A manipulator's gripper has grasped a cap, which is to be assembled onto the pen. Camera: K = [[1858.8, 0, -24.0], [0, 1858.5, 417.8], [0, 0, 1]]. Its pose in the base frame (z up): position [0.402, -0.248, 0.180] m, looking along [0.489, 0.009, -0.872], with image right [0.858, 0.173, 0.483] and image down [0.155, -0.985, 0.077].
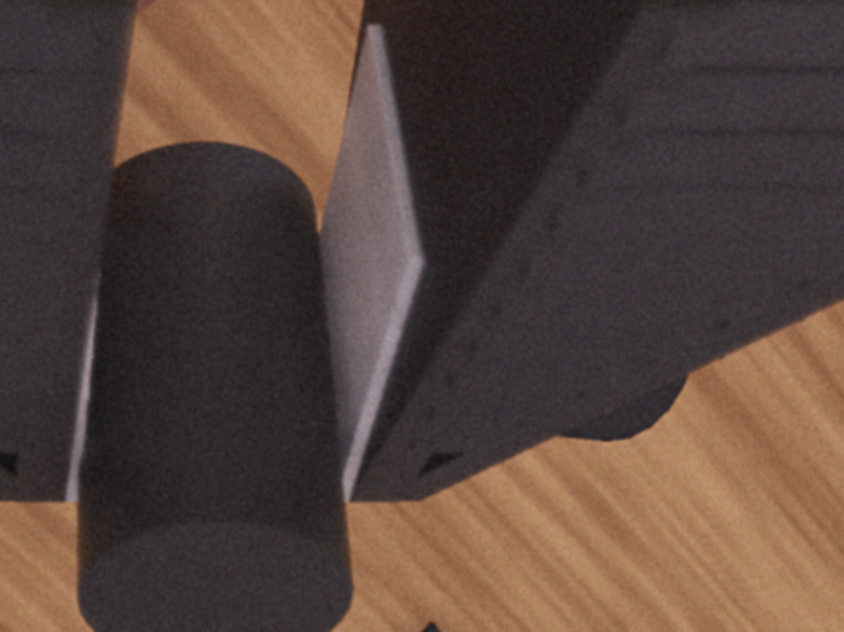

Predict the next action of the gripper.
Move the cap 5.0 mm left and 0.8 mm to the near side. Then guide it straight on.

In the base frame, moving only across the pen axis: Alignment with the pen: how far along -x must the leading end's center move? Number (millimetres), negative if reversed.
4.4

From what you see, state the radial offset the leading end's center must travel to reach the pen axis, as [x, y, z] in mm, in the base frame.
[-4.4, -0.8, -2.3]

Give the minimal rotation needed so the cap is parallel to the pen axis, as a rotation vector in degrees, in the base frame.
[0, 1, 2]
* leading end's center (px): [196, 222]
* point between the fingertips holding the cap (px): [197, 388]
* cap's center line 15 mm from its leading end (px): [205, 407]
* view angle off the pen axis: 43.0 deg
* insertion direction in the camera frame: [0.00, -0.81, 0.58]
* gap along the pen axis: 16.4 mm
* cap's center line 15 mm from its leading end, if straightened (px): [214, 411]
